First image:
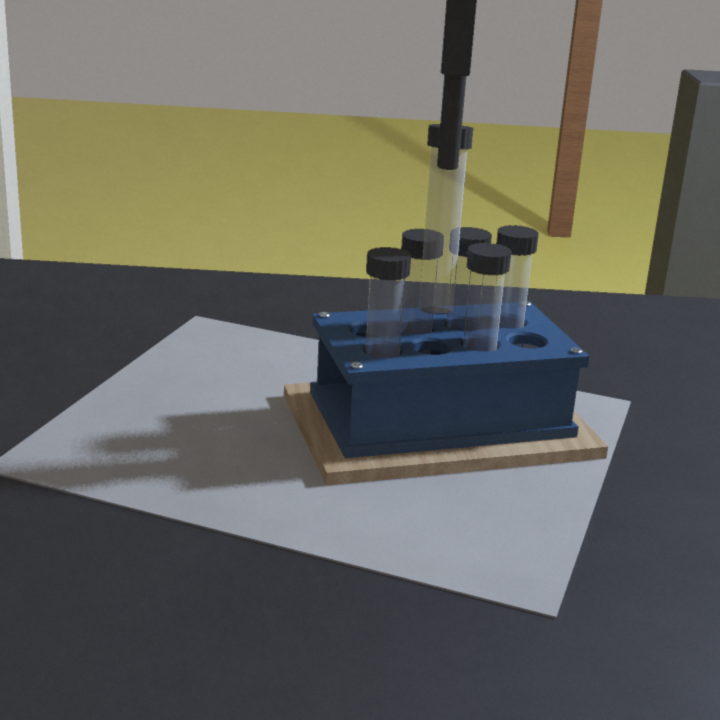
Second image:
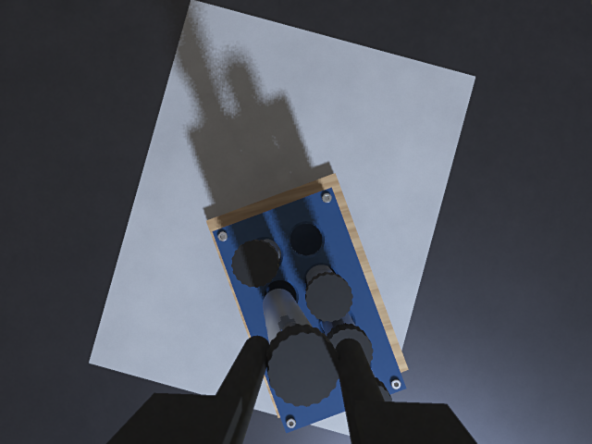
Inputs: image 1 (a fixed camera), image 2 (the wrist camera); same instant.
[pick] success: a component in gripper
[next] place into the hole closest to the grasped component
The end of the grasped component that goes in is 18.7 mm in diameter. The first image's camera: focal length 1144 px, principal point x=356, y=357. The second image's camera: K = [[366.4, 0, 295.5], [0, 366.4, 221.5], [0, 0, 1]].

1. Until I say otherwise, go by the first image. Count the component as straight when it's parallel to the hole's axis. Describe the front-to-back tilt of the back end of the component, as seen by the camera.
Leaning away from the camera

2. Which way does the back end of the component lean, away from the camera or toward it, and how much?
Away from the camera, 7.6 degrees.

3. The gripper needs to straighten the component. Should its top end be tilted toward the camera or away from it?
toward
